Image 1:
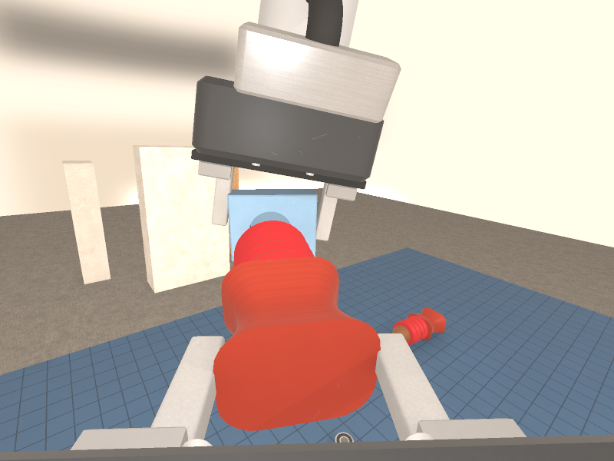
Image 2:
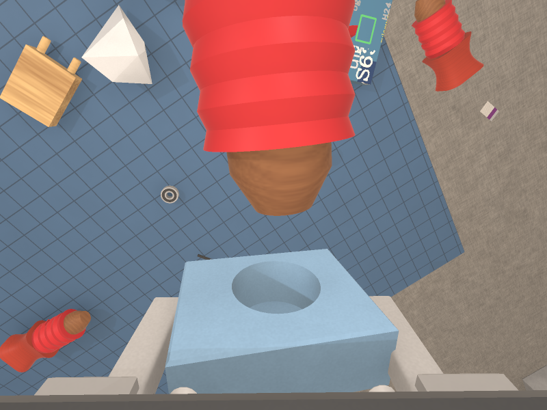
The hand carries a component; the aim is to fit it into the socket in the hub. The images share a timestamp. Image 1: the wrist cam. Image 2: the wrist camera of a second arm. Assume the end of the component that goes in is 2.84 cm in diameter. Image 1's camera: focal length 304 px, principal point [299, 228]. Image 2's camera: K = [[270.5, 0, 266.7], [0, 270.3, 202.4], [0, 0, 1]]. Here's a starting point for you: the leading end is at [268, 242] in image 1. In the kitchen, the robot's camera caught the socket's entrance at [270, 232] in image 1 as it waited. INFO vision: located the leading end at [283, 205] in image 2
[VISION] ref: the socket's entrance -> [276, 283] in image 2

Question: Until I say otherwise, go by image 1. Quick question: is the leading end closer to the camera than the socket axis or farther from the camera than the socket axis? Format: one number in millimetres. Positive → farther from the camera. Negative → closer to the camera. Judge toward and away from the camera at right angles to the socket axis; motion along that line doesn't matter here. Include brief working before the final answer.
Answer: Image 1: leading end at [268, 242], socket at [270, 232]
Image 2: leading end at [283, 205], socket at [276, 283]
Let g be the gap along the axis, d the offset away from image 1's camera, and s the offset to the right in image 1
s ≈ -1.2 mm
In image 1 it looks 6.0 mm out along the axis: 0.34 g + 0.94 d + 0.01 s = 6.0
In image 2 it looks 21.9 mm out along the axis: 0.83 g + 0.55 d - 0.11 s = 21.9
Solving: g = 28.9 mm, d = -4.1 mm
Answer: -4.1
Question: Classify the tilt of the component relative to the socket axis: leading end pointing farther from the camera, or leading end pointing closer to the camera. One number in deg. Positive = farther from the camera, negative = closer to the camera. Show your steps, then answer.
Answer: Leading end at [268, 242]
50 mm back along its center line: [279, 285]
If it were straight, that would be at [268, 284]
The difference has a component of 1.9 px farther from the camera
At about 2.01 px/mm, that's 1.9 / 2.01 = 0.9 mm
Its back end leans asin(0.9 / 50) = 1° that way, so its leading end points closer to the camera
Answer: -1
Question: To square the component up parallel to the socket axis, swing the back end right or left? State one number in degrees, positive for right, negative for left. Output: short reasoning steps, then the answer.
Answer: Leading end at [268, 242]
50 mm back along its center line: [279, 285]
If it were straight, that would be at [268, 284]
The difference has a component of 11.0 px right
At about 2.28 px/mm, that's 11.0 / 2.28 = 4.8 mm
Its back end leans asin(4.8 / 50) = 6° that way, so its leading end points left
Answer: -6
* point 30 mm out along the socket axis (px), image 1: [270, 249]
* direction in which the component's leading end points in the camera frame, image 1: [-0.18, -0.34, 0.92]
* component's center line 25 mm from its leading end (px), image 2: [275, 116]
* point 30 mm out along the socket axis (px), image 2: [277, 198]
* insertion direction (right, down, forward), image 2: [0.00, 0.95, 0.30]
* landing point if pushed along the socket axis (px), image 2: [281, 289]
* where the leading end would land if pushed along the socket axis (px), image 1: [269, 227]
